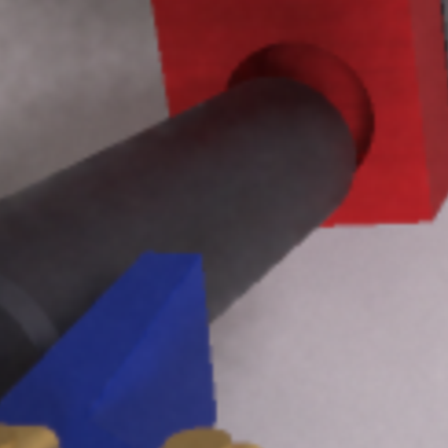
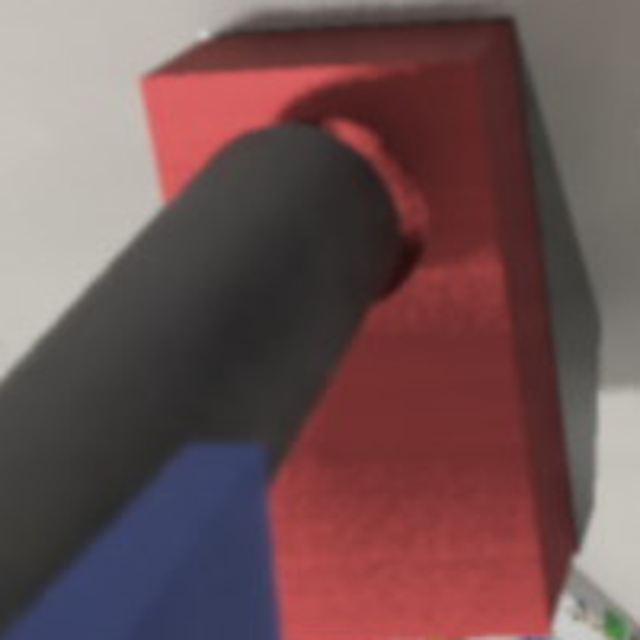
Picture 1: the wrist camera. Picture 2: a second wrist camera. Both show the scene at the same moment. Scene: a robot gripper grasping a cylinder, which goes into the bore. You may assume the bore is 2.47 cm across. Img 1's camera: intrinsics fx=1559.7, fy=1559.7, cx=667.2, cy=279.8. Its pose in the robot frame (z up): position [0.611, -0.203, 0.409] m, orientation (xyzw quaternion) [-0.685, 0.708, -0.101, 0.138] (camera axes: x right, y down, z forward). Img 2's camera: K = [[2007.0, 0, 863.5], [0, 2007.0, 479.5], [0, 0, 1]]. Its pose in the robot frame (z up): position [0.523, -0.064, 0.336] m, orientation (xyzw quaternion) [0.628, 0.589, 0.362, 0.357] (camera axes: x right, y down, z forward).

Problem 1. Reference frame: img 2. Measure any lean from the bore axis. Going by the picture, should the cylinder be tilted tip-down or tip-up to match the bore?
tip-down

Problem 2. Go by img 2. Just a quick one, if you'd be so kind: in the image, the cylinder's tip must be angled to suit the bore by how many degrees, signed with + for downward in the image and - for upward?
+3°

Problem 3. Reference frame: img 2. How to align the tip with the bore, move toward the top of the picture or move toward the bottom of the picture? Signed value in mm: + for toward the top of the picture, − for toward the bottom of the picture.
-2.9

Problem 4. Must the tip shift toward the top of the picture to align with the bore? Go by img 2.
no

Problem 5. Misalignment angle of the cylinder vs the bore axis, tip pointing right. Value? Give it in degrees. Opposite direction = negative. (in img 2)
-1

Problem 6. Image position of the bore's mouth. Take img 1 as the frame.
(297, 118)

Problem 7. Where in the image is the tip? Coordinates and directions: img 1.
(280, 153)

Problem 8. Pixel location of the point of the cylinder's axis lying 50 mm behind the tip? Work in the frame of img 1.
(163, 232)

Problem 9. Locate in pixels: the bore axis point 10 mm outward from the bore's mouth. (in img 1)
(281, 133)

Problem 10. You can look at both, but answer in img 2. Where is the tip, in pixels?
(299, 219)

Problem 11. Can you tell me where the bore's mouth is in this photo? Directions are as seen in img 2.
(326, 217)

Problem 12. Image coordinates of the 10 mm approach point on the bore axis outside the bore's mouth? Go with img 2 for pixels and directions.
(306, 240)

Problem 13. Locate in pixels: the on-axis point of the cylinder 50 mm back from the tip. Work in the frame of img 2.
(176, 388)

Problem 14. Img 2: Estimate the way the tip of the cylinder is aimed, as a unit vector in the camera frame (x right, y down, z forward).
[-0.02, -0.44, 0.90]

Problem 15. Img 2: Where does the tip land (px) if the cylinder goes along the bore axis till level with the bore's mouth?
(323, 194)

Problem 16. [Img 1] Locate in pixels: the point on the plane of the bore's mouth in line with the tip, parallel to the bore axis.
(299, 136)
